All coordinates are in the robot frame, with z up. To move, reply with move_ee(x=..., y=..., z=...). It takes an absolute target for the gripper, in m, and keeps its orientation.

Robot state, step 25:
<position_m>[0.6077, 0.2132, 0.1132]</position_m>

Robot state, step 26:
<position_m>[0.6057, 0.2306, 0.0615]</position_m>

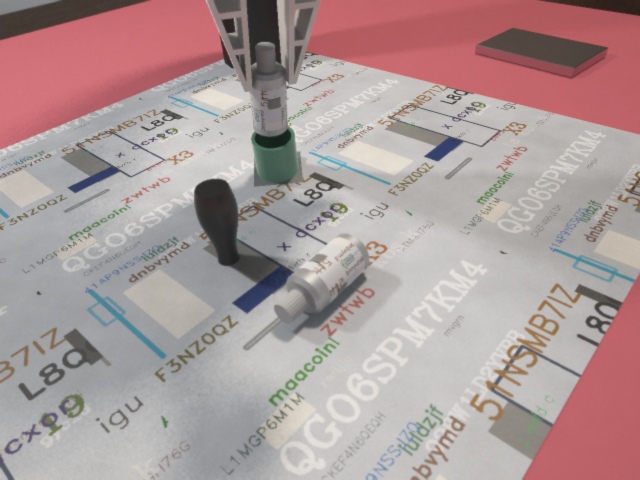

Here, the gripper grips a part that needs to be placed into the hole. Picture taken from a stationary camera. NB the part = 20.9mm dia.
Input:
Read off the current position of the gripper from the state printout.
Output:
[0.6057, 0.2306, 0.0615]
